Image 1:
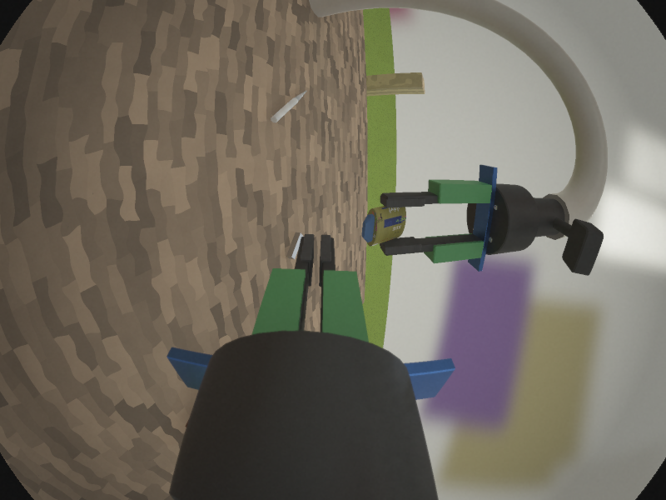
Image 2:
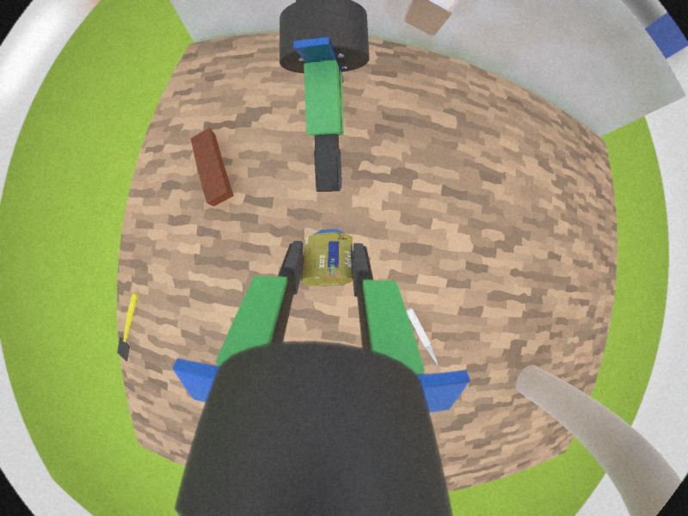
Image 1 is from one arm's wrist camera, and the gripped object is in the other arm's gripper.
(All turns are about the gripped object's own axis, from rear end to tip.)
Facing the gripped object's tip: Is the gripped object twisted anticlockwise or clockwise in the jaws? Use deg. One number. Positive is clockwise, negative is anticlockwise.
9
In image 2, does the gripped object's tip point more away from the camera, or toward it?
away
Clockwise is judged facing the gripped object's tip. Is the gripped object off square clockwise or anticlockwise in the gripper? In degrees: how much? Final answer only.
clockwise, 9°
